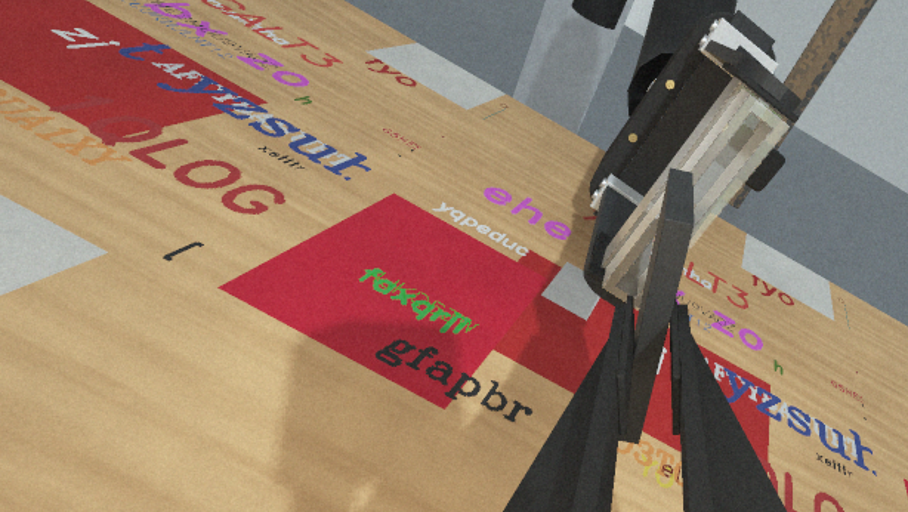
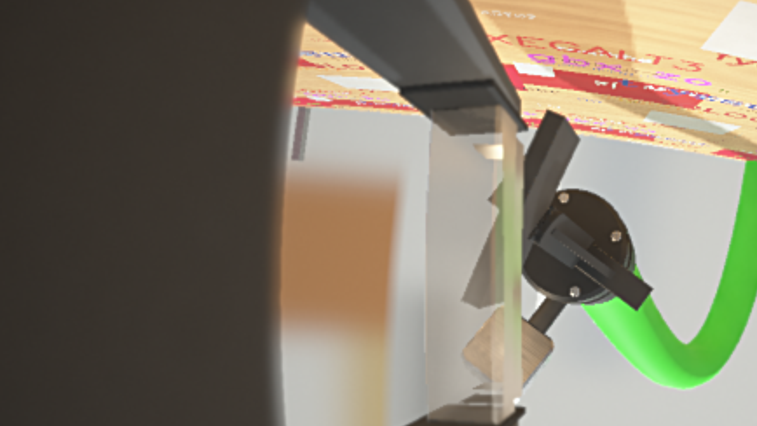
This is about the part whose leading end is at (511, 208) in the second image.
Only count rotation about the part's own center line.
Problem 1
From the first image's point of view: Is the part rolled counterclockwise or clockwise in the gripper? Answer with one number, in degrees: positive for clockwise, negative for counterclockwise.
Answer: 12
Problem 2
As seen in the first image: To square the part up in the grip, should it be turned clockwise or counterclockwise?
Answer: counterclockwise
